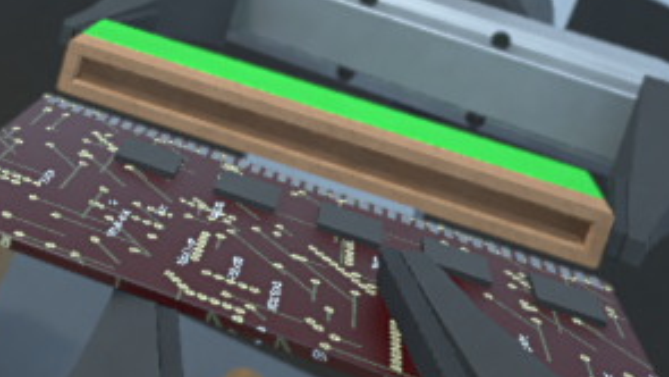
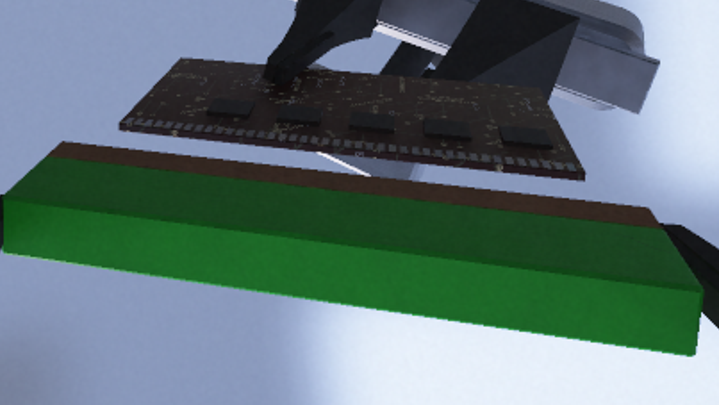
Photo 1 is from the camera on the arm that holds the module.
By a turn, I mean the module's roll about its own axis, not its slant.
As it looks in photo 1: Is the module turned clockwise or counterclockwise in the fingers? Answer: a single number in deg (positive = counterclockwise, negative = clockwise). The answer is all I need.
-14
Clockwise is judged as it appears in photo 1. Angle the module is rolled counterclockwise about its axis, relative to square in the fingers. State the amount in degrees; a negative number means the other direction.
-14
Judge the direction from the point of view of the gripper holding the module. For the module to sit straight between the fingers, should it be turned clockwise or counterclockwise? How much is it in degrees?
14° counterclockwise
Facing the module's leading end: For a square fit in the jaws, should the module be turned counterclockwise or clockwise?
Clockwise
